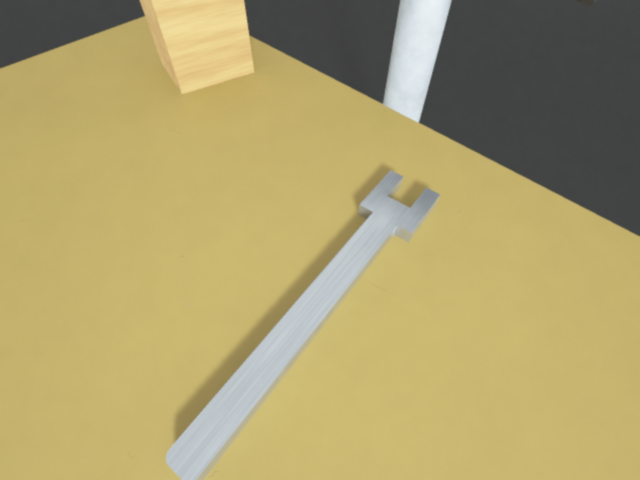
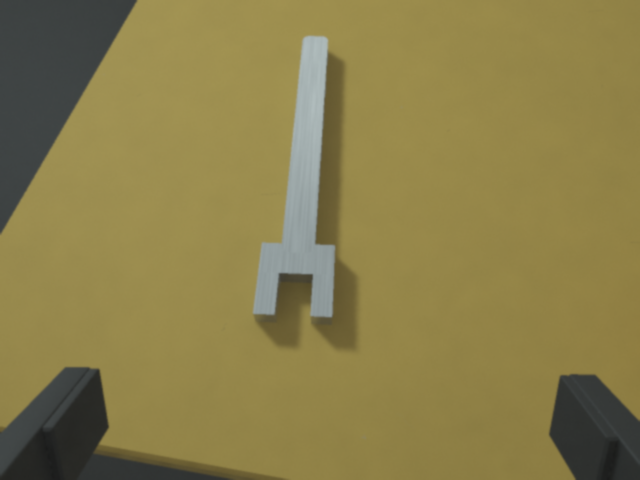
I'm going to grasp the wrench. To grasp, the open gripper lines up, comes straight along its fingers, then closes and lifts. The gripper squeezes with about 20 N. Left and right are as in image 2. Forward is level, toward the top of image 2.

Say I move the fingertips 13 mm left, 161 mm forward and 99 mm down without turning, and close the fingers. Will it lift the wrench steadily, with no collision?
Yes
